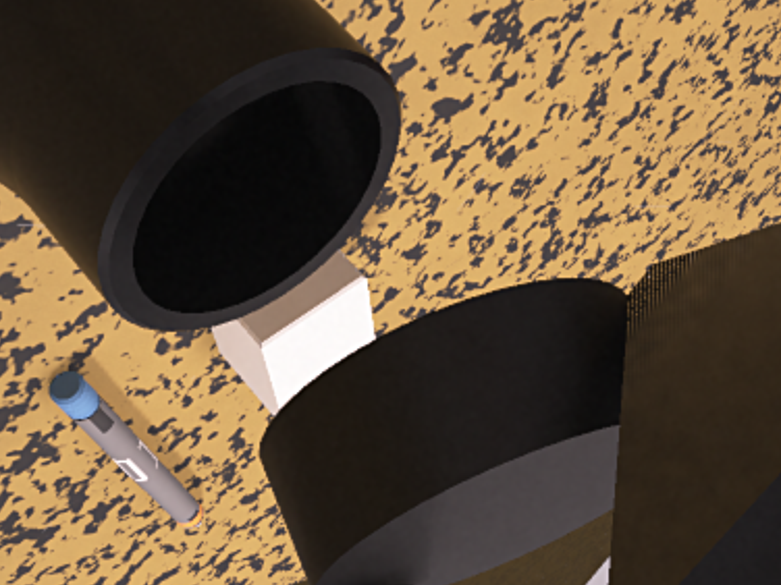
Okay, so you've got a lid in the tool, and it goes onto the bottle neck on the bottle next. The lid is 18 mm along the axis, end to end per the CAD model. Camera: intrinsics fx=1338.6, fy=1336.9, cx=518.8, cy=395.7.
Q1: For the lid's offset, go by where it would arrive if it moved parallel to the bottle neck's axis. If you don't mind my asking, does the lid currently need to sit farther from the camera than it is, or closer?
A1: closer
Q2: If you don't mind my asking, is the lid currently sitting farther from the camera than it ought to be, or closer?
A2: farther
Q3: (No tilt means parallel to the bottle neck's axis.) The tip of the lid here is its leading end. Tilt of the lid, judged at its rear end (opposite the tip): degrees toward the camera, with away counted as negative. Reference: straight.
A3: -2°
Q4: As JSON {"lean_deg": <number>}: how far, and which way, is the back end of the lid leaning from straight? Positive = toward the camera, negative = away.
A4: {"lean_deg": -2}
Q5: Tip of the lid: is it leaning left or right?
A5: Right.
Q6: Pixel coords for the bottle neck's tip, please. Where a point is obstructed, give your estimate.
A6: (263, 203)
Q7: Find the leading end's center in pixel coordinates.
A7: (448, 384)
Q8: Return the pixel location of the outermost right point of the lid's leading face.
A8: (628, 298)
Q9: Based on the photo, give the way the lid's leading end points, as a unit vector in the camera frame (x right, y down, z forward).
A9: [-0.40, -0.87, 0.29]
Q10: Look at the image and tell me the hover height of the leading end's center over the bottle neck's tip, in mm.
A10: 31
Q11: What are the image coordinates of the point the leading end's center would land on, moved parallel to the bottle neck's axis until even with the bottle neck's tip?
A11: (293, 216)
